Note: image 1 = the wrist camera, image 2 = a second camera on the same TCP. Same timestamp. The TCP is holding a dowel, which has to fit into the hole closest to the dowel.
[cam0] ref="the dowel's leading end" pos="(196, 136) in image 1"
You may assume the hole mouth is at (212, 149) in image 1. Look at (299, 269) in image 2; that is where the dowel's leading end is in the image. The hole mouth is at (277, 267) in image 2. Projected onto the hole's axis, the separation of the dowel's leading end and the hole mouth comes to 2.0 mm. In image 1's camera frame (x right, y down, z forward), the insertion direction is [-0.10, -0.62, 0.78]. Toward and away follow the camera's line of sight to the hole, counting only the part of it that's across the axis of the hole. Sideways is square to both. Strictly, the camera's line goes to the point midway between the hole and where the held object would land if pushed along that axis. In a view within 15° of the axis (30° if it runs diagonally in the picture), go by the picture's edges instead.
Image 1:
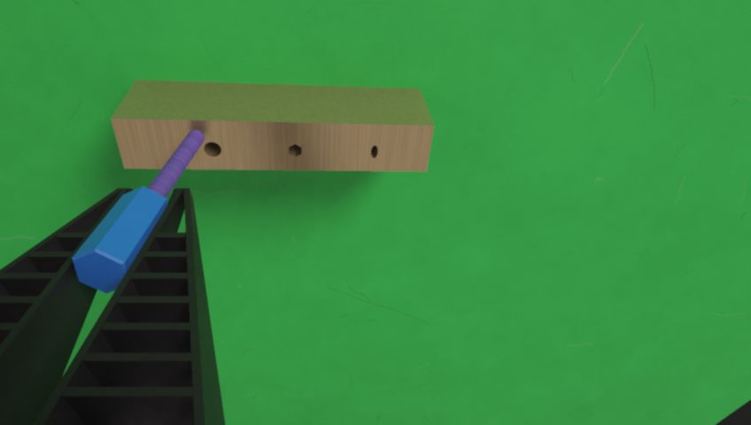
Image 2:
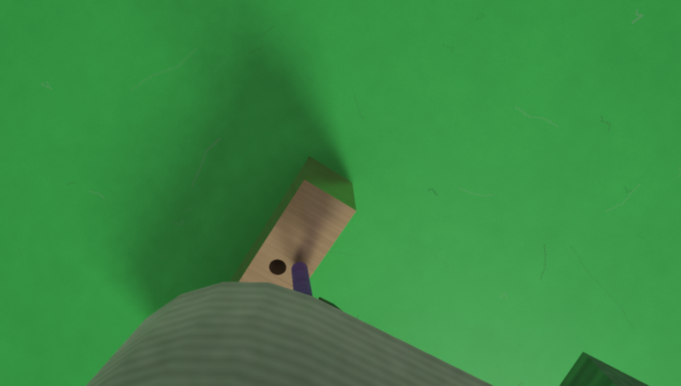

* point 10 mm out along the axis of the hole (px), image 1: (208, 164)
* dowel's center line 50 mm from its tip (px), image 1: (140, 216)
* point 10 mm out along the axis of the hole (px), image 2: (274, 281)
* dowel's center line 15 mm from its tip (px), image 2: (302, 289)
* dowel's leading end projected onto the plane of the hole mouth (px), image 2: (299, 266)
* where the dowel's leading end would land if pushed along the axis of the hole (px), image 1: (197, 133)
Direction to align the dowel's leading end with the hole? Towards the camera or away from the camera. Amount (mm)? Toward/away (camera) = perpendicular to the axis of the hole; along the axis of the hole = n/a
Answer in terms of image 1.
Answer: away, 4.3 mm
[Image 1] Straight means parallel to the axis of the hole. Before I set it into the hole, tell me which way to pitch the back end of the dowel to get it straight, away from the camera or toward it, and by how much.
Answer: Away from the camera by 2°
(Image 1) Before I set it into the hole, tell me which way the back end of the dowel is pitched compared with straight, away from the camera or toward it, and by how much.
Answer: Toward the camera by 2°
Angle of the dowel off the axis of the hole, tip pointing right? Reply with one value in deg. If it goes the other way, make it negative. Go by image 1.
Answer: 8
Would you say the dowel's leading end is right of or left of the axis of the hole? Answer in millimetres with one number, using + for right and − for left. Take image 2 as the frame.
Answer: 7.4
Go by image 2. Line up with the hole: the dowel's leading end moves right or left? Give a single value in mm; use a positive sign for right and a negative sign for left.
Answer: -7.4
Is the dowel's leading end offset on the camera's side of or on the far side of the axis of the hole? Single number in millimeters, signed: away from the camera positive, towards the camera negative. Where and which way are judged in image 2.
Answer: -1.9
